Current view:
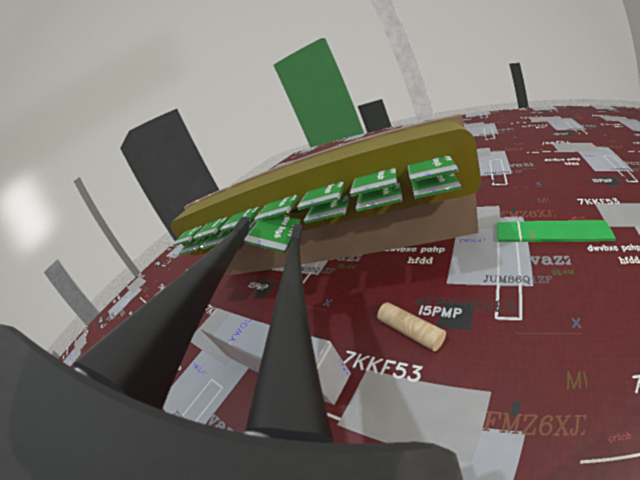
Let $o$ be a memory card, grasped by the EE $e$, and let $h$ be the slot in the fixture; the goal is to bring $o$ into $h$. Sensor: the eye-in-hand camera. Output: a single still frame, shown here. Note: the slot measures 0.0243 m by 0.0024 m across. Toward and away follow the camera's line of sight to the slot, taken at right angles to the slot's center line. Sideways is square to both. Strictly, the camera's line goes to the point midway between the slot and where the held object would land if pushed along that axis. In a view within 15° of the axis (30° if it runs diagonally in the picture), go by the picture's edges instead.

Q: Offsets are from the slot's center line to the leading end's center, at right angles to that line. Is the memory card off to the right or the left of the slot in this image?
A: The left
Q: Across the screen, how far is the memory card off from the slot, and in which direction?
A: 1.3 mm to the left
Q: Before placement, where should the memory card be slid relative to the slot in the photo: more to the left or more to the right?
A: It should be slid more to the right.
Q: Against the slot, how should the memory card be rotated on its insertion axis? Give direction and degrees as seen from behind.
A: Anticlockwise 30.2°
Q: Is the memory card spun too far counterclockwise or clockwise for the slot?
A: Clockwise
